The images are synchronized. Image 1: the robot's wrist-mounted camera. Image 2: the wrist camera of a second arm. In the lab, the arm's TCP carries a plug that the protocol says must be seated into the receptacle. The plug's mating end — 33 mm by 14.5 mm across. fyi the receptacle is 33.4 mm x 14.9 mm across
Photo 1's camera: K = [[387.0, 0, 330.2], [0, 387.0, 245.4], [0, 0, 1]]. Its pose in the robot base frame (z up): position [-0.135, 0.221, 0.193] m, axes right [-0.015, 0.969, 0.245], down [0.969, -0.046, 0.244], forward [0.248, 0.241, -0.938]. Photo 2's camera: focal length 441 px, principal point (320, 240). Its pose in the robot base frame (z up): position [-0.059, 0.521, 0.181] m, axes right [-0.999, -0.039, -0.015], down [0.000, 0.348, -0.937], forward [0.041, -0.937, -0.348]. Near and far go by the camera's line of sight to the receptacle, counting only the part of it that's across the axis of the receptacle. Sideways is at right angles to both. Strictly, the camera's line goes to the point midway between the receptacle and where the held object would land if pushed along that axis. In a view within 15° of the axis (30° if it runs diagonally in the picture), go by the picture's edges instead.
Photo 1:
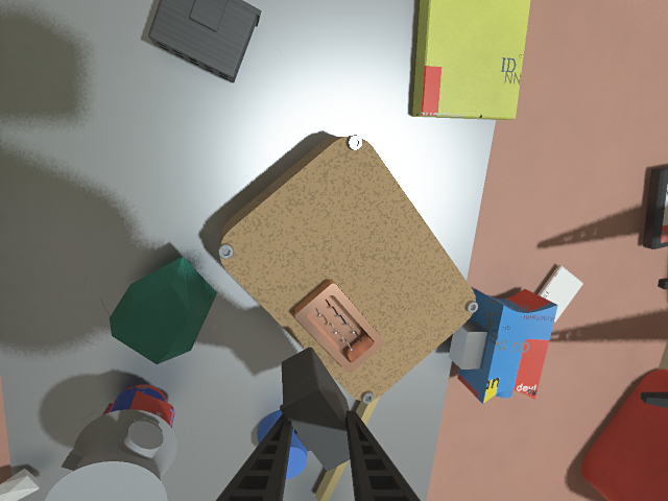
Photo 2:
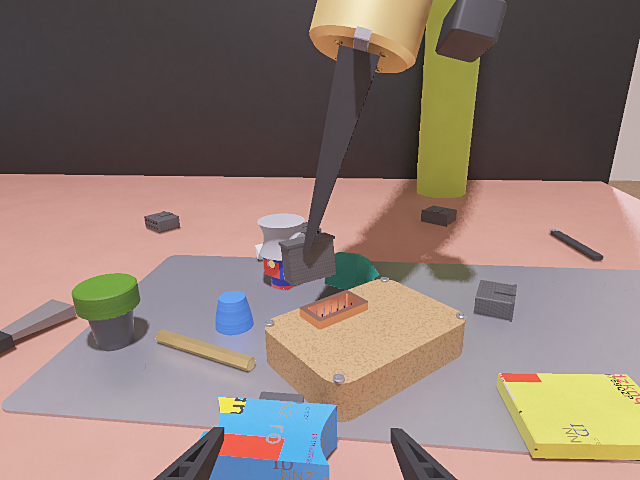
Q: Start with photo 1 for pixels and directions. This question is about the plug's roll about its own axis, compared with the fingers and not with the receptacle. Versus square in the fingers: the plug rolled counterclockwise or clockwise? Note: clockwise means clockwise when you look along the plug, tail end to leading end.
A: counterclockwise

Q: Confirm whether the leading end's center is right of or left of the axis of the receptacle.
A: left

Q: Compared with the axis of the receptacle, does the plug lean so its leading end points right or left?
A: right

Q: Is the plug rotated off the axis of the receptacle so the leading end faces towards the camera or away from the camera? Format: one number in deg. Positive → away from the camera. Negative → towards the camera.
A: -2

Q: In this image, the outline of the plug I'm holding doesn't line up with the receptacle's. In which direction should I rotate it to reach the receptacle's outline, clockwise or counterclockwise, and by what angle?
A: Counterclockwise, 10°.

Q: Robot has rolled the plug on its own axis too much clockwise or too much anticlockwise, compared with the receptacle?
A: clockwise

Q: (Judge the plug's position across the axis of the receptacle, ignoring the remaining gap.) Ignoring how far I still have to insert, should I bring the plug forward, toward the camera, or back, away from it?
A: I should bring it forward.

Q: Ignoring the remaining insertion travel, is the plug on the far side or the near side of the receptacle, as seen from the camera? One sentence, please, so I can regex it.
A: It is on the far side.

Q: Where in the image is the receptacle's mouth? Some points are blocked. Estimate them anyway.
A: (342, 330)

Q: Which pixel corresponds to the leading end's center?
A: (314, 382)

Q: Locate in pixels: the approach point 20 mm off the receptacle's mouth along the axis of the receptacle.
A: (355, 352)

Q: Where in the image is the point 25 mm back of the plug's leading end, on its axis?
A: (322, 427)

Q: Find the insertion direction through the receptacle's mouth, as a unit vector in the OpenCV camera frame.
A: [-0.25, -0.24, 0.94]

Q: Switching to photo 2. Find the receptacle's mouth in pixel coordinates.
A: (334, 304)

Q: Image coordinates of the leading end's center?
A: (310, 277)

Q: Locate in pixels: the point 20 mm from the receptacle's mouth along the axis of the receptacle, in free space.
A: (334, 276)

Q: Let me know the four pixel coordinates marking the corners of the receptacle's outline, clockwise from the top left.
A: (306, 308), (346, 293), (361, 301), (320, 317)

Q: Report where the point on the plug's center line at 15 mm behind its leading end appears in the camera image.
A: (308, 256)

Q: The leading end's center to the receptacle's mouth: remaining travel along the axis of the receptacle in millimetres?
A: 12.4 mm

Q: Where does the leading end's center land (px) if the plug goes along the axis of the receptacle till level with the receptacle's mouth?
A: (311, 293)

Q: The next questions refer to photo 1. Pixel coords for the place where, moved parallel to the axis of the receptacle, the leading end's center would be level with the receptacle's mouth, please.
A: (309, 366)
